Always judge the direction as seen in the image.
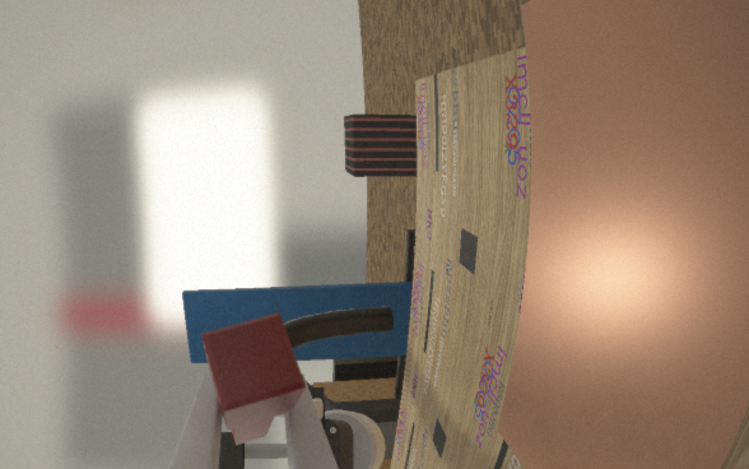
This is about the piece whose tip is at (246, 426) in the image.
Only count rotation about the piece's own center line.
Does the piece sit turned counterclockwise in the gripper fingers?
yes
